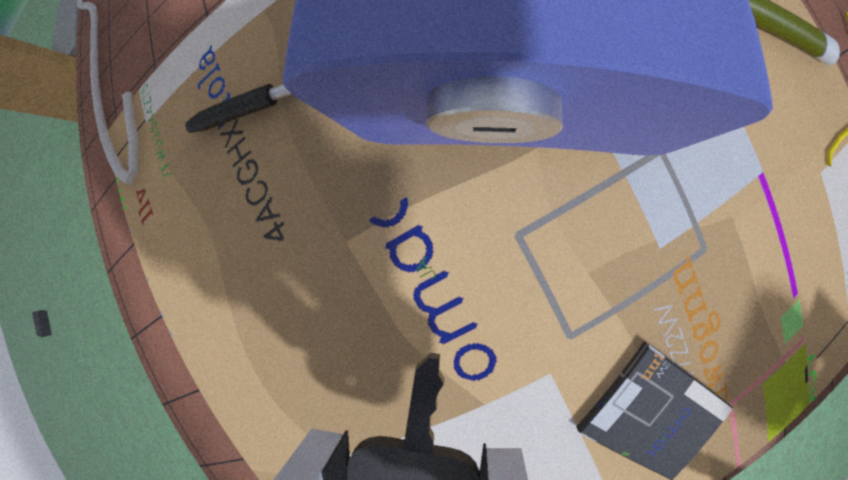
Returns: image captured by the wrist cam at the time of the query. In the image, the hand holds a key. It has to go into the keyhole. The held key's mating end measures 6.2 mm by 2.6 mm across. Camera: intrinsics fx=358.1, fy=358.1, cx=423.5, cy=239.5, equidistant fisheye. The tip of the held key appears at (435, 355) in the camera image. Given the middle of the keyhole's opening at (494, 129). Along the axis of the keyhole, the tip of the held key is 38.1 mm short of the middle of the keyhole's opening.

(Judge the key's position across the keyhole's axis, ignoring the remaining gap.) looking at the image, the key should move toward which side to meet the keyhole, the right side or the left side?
the right side
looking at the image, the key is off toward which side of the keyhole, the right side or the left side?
the left side
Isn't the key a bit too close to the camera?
No
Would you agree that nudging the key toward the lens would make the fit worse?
No
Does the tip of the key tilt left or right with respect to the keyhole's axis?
right
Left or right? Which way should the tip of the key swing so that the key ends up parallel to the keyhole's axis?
left
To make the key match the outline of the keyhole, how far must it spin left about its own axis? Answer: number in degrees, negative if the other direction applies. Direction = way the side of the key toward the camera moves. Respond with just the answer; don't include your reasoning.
3
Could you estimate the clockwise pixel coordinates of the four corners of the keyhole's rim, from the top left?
(472, 126), (516, 127), (515, 132), (473, 131)
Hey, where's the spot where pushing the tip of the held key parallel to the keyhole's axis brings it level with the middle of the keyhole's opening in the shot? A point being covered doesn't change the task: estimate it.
(442, 138)
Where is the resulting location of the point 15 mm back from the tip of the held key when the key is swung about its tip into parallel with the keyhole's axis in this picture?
(431, 425)
